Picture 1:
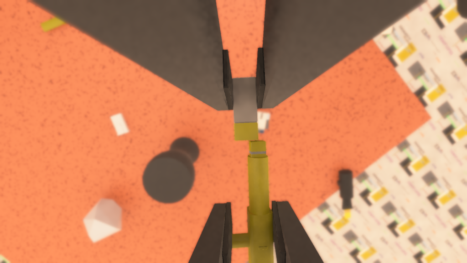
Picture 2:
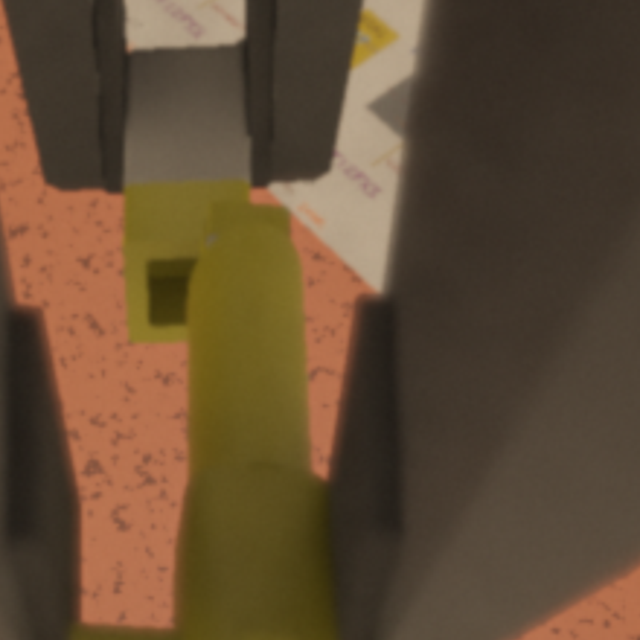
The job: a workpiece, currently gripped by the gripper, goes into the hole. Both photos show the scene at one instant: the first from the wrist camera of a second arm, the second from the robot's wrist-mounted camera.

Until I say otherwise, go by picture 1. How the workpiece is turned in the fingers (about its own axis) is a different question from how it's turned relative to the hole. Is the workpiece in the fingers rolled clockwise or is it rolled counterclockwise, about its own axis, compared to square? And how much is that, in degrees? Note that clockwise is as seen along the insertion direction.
8 degrees clockwise
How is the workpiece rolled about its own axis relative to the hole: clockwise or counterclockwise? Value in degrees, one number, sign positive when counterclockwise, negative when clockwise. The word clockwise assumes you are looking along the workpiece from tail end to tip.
-8
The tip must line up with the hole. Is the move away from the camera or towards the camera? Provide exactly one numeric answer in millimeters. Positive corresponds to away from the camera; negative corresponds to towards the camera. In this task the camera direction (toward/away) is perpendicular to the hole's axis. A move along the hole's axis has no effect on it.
5.0
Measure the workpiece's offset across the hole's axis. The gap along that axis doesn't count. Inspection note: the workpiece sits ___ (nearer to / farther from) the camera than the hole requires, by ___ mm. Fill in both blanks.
Nearer to, 5.0 mm
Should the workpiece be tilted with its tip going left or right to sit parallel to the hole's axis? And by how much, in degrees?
1 degree left
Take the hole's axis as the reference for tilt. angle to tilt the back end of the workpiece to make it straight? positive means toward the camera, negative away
+4°
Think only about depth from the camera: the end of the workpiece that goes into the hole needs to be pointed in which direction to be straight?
Away from the camera
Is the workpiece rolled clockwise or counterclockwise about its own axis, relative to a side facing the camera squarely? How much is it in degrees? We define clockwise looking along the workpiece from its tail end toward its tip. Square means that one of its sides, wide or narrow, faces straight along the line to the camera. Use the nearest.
Can't tell exactly from this view: somewhere between 15 degrees clockwise and 16 degrees counterclockwise. I'd look again from closer, or from another side.
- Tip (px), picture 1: (257, 140)
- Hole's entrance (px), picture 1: (246, 140)
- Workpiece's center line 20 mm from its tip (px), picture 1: (258, 193)
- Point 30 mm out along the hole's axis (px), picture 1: (249, 216)
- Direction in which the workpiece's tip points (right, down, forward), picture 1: [-0.04, -1.00, -0.06]
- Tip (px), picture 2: (243, 233)
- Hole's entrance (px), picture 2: (188, 292)
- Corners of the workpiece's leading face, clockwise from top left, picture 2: (208, 197), (291, 204), (277, 268), (198, 262)
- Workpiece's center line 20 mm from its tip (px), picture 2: (248, 450)
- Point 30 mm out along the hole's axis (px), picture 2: (191, 607)
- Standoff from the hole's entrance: 0.3 mm
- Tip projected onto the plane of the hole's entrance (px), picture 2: (243, 231)
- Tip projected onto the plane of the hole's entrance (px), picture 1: (257, 140)
